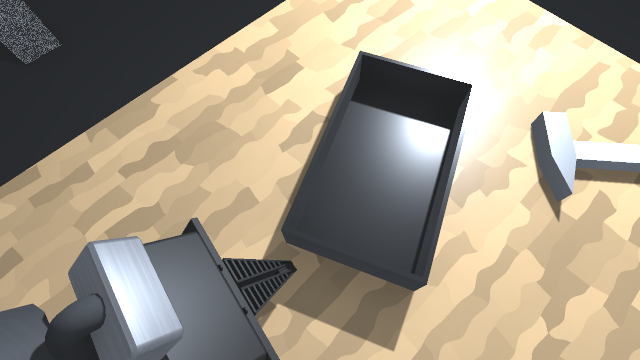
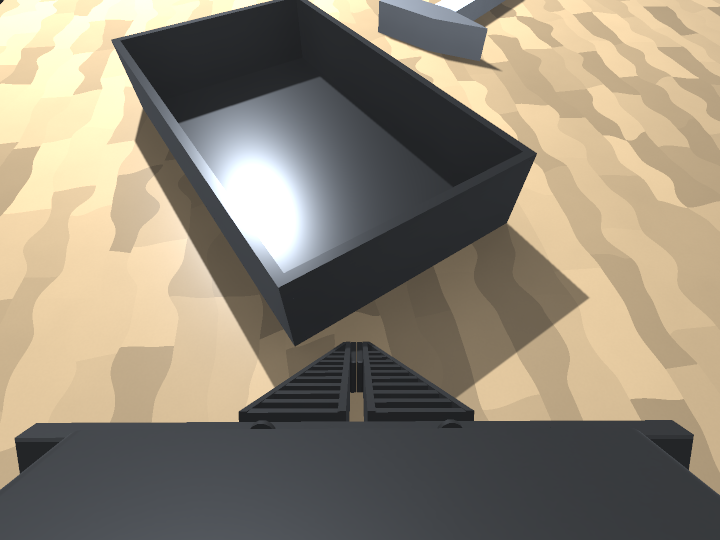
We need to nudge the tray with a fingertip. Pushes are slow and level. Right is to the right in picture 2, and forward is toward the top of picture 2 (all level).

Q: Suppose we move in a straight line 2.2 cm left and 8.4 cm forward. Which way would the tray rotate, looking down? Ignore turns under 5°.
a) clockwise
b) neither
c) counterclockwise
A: b

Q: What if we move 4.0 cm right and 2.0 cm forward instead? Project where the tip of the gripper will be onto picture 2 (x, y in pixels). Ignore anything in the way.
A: [461, 307]

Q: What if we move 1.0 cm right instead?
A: [385, 355]

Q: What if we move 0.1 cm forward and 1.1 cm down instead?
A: [356, 365]

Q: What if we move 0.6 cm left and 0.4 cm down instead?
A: [340, 360]

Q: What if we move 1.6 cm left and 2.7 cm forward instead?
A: [315, 292]
